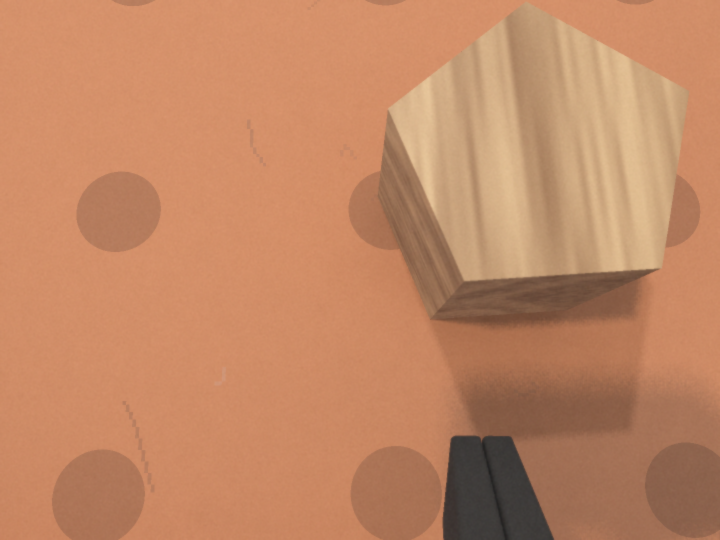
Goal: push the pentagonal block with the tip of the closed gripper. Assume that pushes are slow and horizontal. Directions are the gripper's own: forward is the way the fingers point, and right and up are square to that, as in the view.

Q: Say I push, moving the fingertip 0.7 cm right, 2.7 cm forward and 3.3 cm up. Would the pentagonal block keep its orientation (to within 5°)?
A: Yes.
